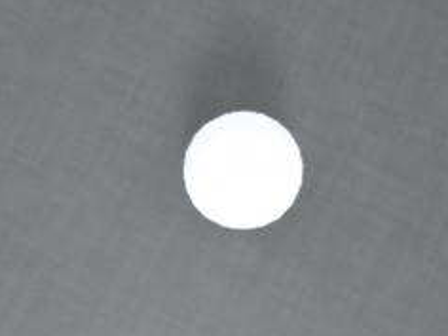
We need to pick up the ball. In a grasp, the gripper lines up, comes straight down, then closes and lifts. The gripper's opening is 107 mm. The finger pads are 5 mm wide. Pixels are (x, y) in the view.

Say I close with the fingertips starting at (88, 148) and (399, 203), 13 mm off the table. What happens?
It's held firmly, and lifts cleanly.
